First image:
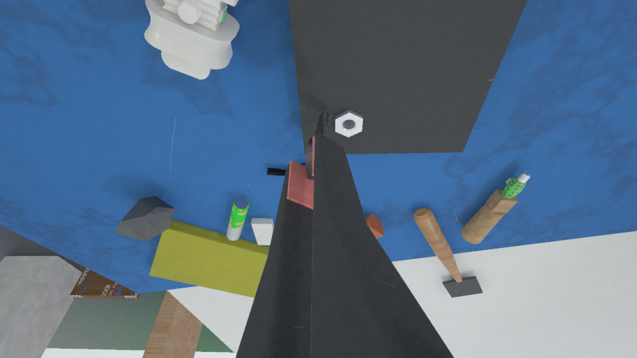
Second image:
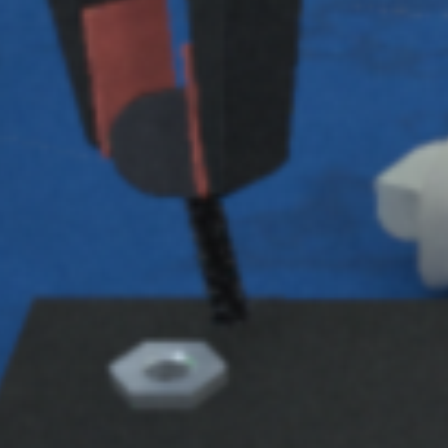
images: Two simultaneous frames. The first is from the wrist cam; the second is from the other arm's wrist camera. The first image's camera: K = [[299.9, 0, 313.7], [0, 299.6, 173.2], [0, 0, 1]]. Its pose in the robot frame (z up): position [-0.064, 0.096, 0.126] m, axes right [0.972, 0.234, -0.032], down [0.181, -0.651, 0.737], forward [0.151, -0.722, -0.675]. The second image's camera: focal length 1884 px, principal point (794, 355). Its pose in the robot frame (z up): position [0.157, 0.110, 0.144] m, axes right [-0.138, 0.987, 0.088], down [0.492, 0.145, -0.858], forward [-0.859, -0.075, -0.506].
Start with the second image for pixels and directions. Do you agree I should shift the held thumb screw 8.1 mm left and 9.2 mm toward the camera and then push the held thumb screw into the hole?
Not yet. Tilt the held thumb screw's rear end 8° right and 12° toward the camera, pivoting on its tip. Then make that move, and guide it straight in.
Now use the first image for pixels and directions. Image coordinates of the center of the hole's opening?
(348, 125)
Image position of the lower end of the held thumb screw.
(325, 114)
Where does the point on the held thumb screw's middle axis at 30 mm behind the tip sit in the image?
(310, 172)
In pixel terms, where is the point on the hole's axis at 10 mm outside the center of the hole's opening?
(349, 140)
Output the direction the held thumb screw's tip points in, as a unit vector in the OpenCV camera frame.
[0.21, -0.83, 0.51]
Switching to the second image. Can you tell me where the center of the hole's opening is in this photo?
(168, 367)
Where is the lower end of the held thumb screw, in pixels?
(232, 320)
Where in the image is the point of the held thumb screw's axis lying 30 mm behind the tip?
(176, 93)
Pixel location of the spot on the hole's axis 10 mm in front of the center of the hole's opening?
(161, 296)
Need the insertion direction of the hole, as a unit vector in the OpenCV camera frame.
[-0.09, 0.86, 0.51]
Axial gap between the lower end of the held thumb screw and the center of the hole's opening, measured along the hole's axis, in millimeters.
0.7 mm
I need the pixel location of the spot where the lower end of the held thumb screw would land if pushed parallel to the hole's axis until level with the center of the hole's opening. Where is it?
(232, 325)
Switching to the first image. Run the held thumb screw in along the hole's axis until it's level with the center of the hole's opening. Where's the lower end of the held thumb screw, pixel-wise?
(325, 113)
